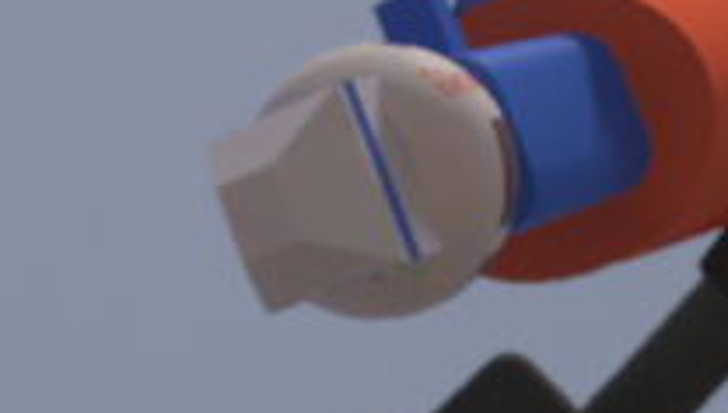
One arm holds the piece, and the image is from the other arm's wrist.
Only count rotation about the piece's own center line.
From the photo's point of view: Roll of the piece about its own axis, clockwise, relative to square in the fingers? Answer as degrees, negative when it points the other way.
29
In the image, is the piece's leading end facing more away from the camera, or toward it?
toward
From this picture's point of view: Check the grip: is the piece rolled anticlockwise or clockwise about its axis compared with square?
clockwise
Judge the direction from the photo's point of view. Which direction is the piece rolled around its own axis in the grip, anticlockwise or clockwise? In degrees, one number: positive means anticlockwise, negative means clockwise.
-29
